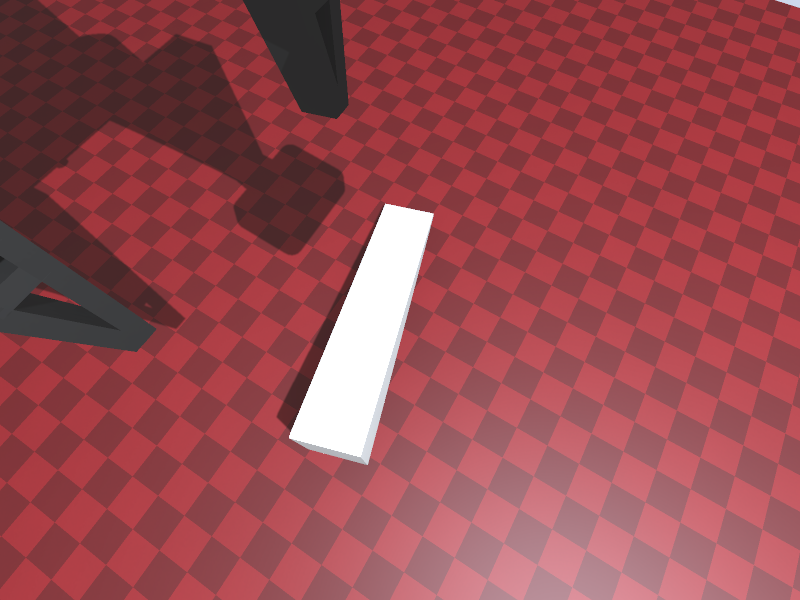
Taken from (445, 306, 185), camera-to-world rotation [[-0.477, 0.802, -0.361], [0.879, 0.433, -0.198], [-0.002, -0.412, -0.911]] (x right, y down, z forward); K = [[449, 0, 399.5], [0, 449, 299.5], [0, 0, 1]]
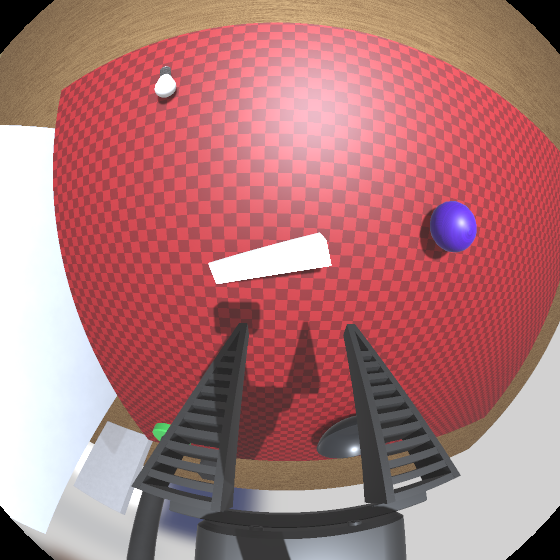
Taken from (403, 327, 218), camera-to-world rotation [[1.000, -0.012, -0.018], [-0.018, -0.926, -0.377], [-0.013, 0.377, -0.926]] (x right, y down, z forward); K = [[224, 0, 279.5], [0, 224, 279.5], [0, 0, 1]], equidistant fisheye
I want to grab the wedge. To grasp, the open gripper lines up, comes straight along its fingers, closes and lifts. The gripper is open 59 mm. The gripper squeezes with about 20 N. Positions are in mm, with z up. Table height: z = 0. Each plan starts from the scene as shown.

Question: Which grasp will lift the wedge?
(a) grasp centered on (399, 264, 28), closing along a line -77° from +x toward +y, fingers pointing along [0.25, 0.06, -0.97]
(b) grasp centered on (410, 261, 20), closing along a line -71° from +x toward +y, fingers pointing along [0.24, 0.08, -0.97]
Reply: (b)

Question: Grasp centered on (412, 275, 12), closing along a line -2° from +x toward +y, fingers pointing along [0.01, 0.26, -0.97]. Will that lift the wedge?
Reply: No.

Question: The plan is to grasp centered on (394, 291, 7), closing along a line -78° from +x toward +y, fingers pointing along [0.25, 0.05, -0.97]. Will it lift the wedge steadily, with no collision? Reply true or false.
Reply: false

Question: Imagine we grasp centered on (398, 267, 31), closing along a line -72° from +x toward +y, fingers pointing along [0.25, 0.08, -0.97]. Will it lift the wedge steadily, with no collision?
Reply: No

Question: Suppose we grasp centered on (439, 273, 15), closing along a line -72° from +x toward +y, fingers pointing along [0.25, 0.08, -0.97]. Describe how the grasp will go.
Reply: It's held firmly, and lifts cleanly.

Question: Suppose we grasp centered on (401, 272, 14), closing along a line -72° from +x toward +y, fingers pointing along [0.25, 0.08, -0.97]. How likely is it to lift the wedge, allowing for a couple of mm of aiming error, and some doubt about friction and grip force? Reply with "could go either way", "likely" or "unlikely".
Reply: likely
